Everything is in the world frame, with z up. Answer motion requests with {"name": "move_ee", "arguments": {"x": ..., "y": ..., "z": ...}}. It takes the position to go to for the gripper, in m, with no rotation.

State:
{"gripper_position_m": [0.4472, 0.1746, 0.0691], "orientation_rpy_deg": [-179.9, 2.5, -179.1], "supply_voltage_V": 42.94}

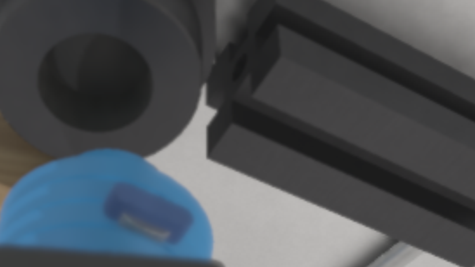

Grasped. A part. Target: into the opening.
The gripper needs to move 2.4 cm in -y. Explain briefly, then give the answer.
Now at [0.4472, 0.1746, 0.0691]
Move by [0.0000, -0.0240, 0.0000]
x: 0.4472 + 0.0000 = 0.4472
y: 0.1746 - 0.0240 = 0.1506
z: 0.0691 + 0.0000 = 0.0691
=> {"name": "move_ee", "arguments": {"x": 0.4472, "y": 0.1506, "z": 0.0691}}
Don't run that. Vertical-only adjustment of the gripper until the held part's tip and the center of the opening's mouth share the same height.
{"name": "move_ee", "arguments": {"x": 0.4472, "y": 0.1746, "z": 0.0505}}
